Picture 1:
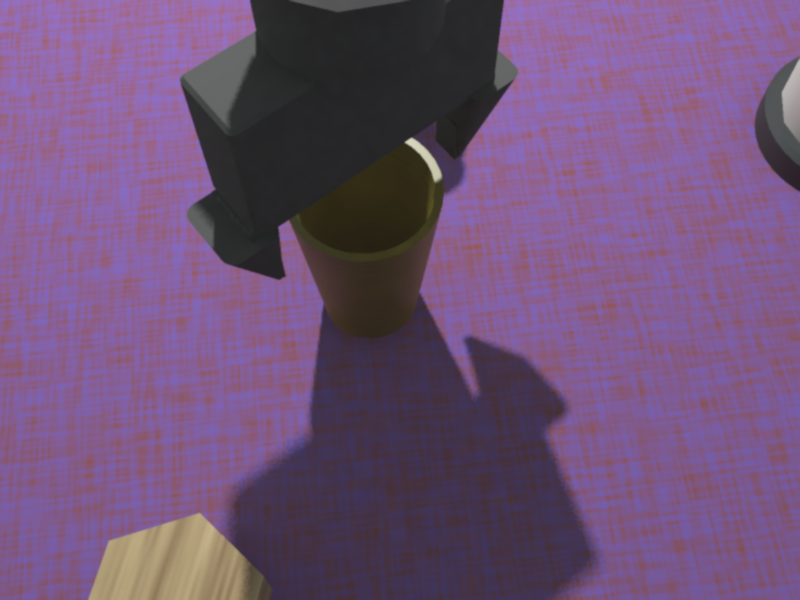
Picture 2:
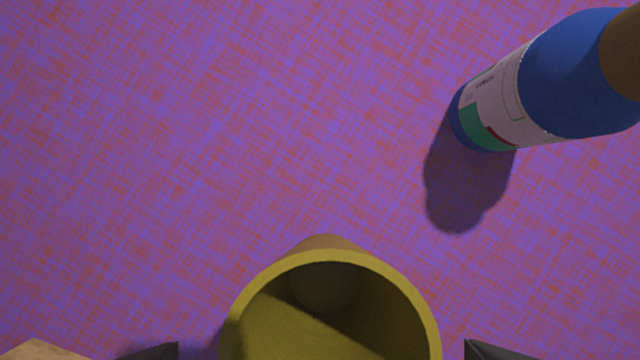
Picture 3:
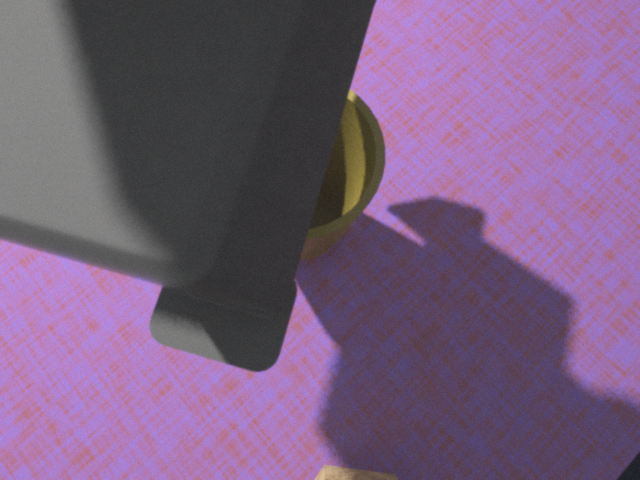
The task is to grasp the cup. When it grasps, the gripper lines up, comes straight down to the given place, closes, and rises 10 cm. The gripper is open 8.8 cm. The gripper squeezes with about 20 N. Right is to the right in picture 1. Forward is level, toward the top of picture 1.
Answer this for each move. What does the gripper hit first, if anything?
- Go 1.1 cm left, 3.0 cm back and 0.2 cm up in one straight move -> The cup
